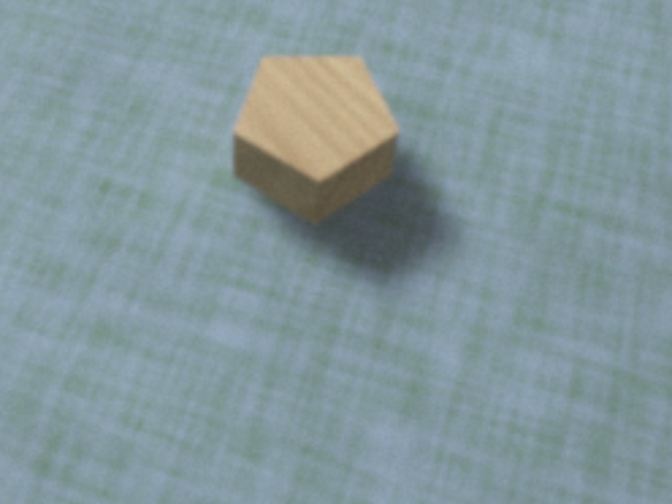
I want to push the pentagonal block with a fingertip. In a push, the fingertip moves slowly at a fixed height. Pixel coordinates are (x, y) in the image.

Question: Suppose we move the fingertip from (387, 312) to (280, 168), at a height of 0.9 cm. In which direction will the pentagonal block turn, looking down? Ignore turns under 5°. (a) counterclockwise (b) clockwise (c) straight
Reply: b
